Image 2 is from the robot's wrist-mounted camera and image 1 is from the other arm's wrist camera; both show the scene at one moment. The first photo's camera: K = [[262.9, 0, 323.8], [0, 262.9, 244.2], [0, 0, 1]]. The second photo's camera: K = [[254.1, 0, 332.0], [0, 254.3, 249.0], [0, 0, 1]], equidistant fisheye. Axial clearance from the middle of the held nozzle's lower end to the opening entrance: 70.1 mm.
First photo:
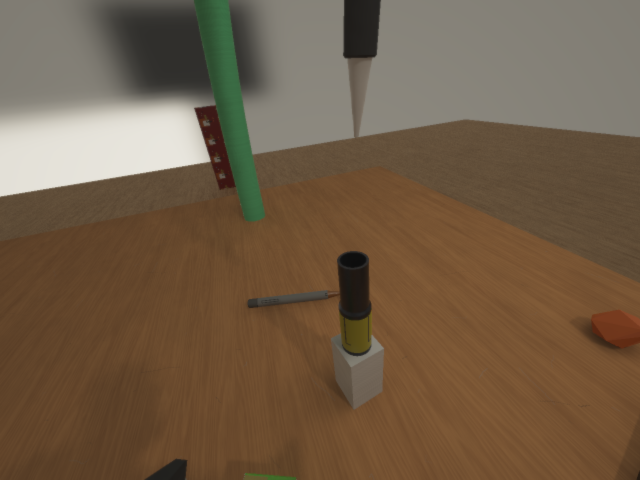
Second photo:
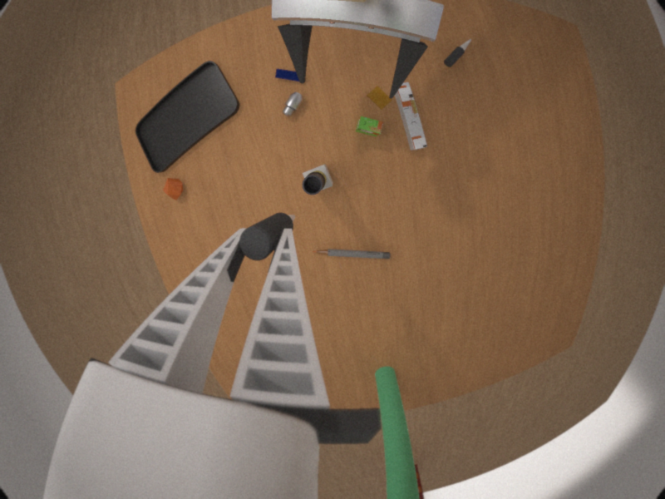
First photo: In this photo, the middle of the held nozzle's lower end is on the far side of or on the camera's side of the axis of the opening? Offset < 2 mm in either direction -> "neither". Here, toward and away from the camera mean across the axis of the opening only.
far side
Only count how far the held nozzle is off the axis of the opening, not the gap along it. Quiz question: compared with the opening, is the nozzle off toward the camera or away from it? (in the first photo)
Away from it
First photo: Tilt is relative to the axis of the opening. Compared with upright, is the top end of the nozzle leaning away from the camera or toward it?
toward
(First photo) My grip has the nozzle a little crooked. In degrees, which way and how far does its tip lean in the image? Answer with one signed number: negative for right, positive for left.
4.2°
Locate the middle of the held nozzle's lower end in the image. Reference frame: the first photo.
(356, 136)
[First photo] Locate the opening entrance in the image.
(353, 259)
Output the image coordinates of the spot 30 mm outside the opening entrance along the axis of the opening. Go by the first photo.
(351, 217)
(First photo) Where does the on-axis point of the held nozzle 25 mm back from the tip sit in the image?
(358, 83)
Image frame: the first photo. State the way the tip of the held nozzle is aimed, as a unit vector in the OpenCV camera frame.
[0.02, 0.82, 0.57]
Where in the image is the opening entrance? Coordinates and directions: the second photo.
(312, 184)
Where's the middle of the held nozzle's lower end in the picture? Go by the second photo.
(293, 216)
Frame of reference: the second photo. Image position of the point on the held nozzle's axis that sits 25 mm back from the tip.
(285, 222)
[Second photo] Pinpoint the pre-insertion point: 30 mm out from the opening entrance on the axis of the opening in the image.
(309, 188)
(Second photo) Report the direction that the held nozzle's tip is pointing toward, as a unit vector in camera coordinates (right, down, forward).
[0.07, -0.28, 0.96]
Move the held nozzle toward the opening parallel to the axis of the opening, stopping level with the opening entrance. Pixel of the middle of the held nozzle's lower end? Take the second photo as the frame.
(304, 201)
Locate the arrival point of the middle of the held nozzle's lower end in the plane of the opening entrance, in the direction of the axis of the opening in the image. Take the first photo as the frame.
(359, 244)
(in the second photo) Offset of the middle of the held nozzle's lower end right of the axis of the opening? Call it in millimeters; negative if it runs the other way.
-8.1
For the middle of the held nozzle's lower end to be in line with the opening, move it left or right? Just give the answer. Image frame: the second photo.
right
